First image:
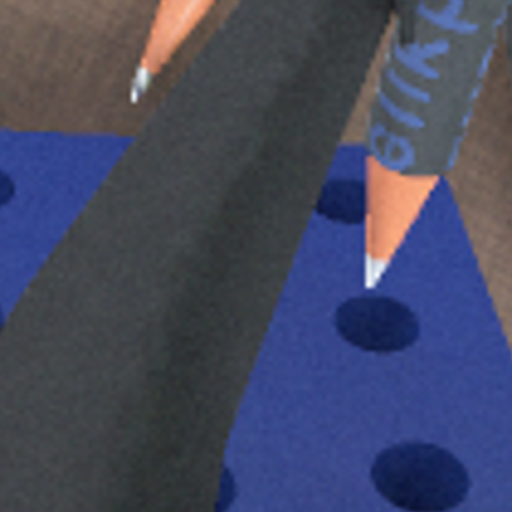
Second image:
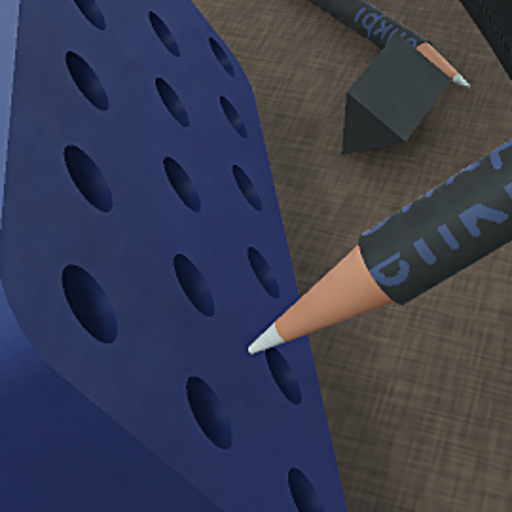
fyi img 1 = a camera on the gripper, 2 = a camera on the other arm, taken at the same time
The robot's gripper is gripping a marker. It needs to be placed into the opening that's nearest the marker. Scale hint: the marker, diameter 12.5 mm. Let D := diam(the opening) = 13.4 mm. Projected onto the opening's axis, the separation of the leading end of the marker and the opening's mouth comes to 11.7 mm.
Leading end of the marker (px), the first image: (369, 284)
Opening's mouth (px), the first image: (377, 323)
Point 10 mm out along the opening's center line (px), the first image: (384, 272)
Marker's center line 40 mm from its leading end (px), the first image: (434, 66)
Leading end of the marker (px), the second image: (250, 350)
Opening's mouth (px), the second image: (209, 412)
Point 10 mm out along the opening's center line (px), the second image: (260, 385)
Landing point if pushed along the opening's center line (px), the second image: (191, 382)
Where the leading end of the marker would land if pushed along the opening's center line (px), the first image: (361, 344)

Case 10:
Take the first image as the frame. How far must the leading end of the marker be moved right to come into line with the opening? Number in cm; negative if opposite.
0.19

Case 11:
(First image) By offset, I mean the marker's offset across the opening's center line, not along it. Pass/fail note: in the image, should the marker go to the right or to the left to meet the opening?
To the right

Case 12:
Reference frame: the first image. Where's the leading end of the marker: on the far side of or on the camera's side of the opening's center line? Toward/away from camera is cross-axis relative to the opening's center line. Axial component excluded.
Camera's side

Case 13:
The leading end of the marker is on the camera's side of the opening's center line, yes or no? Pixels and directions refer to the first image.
Yes

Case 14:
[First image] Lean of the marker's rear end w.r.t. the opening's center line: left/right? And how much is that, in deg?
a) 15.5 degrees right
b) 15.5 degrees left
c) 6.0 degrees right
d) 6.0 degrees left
c

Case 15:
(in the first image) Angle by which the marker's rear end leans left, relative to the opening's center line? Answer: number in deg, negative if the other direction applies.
-6.0

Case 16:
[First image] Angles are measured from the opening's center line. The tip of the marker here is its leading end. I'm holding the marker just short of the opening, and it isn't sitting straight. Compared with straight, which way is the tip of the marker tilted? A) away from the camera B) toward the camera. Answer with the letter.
A

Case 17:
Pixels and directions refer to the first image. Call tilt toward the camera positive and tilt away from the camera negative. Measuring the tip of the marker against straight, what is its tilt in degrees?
-6.0°
